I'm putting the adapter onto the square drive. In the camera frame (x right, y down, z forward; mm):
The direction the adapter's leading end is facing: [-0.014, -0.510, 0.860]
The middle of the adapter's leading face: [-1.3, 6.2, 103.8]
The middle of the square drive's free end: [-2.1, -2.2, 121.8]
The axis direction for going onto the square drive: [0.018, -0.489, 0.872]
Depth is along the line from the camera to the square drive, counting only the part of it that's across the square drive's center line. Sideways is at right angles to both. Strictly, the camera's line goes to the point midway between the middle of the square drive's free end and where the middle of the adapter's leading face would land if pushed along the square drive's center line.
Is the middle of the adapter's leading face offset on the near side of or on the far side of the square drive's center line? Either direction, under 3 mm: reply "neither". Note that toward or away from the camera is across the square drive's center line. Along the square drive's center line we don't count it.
neither

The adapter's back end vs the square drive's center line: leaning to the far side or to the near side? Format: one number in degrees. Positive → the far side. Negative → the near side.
+1

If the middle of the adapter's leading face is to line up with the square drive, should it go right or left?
Left

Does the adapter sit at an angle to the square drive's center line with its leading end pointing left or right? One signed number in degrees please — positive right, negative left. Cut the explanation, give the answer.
-2
